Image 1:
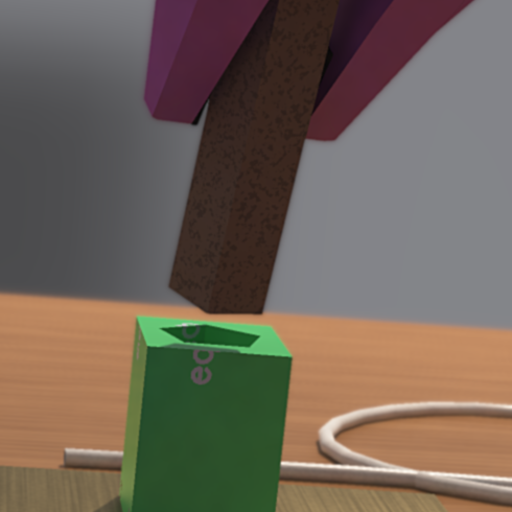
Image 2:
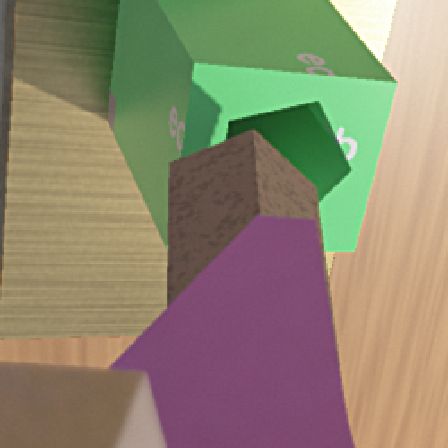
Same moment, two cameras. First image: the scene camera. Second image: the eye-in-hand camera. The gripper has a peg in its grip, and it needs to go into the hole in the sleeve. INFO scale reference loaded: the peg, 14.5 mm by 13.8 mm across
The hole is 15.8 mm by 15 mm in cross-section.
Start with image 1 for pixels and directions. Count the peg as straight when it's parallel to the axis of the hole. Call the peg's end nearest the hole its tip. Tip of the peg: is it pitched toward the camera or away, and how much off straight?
Away, 13.5°
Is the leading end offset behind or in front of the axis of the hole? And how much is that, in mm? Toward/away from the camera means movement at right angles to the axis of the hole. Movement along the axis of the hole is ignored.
In front, 7 mm
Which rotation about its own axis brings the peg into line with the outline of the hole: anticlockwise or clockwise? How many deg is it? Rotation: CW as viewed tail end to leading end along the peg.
Clockwise, 18.5°
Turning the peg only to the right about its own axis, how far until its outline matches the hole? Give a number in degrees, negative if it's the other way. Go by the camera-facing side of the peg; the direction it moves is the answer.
-18.5
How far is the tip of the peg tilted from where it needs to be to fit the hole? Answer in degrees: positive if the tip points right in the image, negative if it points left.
-6.6°
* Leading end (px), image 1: (218, 295)
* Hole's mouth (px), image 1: (211, 335)
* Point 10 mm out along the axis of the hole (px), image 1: (218, 270)
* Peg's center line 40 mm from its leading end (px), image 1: (278, 35)
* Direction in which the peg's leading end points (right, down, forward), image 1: [-0.20, 0.89, 0.40]
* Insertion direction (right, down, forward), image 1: [-0.10, 0.98, 0.18]
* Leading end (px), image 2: (240, 195)
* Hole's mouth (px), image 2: (281, 166)
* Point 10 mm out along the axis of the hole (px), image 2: (312, 215)
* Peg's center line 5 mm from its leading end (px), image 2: (241, 224)
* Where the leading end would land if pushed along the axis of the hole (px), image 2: (219, 158)
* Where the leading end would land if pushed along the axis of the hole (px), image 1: (213, 345)
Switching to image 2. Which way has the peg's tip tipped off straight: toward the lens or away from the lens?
Away from the lens, by 4.8°.
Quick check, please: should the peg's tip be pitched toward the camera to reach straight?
Yes
